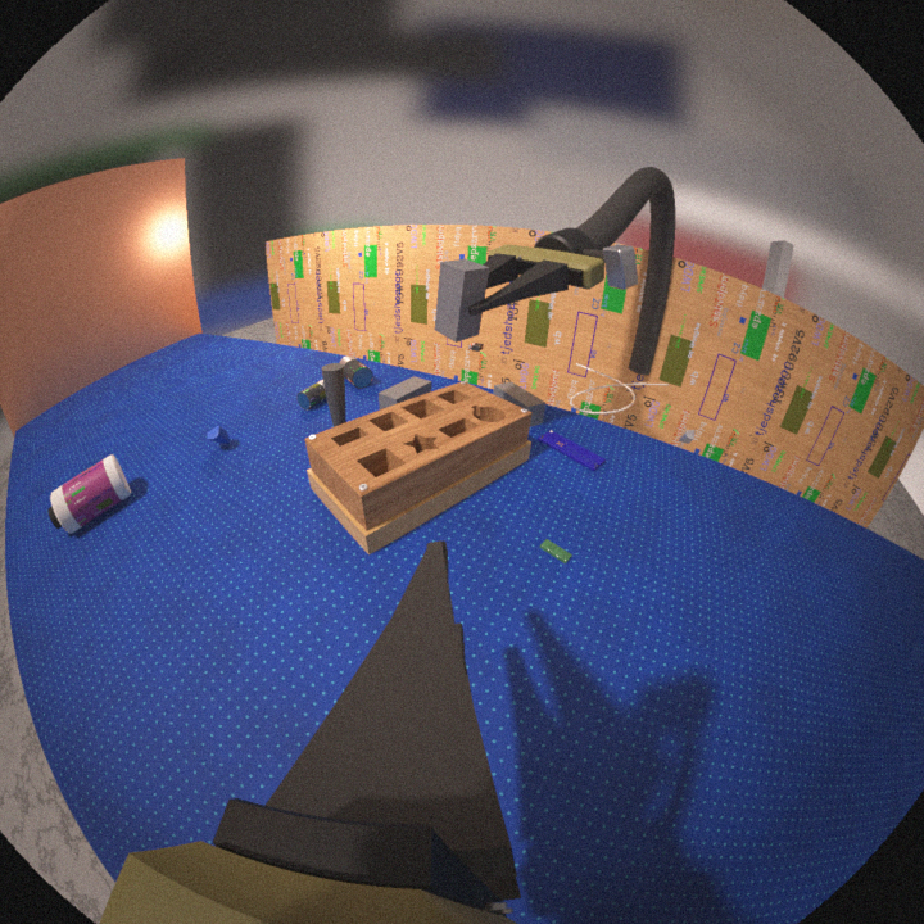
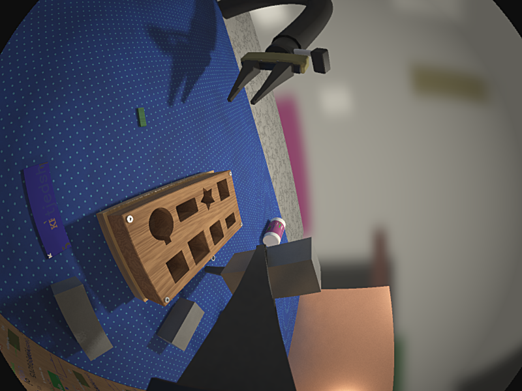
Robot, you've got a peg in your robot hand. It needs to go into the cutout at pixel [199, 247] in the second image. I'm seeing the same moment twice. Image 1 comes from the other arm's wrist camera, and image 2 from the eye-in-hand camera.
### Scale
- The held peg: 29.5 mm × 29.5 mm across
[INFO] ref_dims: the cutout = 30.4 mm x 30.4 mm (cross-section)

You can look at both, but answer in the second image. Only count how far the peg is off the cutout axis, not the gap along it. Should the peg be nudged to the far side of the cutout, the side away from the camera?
Yes

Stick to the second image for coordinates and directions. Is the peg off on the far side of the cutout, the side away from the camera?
No

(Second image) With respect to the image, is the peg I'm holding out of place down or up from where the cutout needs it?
down

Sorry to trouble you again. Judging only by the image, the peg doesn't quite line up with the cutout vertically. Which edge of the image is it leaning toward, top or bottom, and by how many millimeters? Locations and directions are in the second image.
Bottom, 25 mm

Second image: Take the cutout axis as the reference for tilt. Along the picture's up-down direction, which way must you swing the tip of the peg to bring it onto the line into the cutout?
Upward

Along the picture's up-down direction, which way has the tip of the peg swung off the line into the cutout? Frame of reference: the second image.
Downward
